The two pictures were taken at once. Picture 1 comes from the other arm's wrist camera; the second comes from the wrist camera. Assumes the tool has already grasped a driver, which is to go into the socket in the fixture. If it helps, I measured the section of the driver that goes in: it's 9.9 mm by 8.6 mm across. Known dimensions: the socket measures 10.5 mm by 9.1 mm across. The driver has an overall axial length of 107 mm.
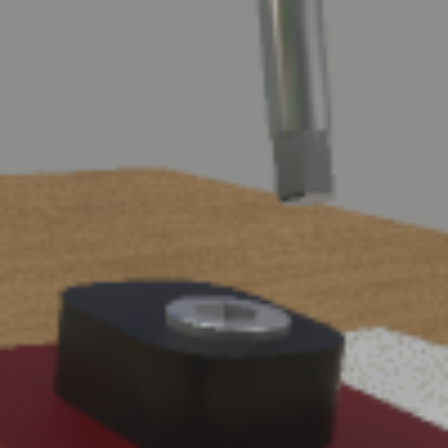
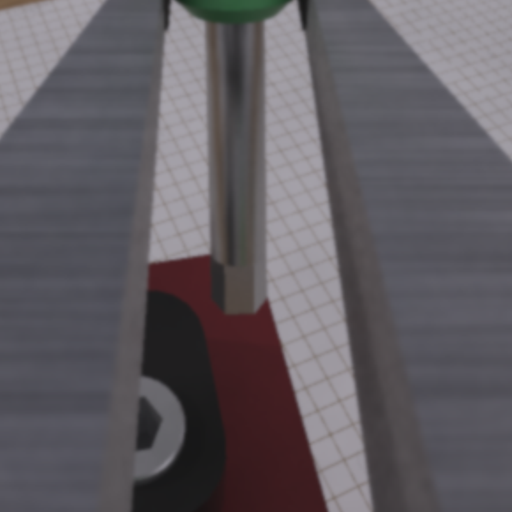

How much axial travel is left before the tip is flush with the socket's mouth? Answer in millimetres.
13.5 mm

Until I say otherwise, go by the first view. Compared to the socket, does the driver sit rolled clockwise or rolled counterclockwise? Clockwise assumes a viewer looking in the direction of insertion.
Clockwise

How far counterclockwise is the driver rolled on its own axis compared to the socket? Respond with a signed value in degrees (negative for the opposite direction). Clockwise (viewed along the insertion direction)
-11

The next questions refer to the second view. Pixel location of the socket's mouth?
(132, 424)

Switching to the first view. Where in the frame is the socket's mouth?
(228, 311)

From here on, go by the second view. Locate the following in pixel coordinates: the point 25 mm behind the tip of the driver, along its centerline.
(237, 171)

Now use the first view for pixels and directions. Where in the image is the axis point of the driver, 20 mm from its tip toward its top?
(295, 73)

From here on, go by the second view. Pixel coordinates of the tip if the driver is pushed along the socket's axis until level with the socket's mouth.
(237, 345)

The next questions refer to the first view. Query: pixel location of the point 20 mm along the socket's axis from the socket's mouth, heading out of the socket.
(242, 171)

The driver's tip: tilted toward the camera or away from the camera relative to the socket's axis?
Toward

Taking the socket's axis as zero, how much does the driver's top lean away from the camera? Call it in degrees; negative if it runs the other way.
18

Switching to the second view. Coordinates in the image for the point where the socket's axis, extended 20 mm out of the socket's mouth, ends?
(127, 357)

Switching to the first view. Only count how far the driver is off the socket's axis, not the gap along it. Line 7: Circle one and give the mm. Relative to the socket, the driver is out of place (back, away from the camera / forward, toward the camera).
Back, away from the camera, 21.2 mm

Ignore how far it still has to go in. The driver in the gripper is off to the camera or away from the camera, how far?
Away from the camera, 21.2 mm.

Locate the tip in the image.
(306, 201)

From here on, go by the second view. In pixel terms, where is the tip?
(239, 301)

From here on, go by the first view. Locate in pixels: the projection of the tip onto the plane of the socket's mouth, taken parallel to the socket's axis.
(296, 286)

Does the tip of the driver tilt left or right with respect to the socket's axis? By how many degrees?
Right, 11 deg

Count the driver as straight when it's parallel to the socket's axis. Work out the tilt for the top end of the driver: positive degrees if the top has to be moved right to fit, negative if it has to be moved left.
+11°

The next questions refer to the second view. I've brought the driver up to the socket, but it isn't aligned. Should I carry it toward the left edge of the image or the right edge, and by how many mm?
The left edge, 18.8 mm

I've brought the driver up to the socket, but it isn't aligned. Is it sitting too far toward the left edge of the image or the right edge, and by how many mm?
The right edge, 18.8 mm
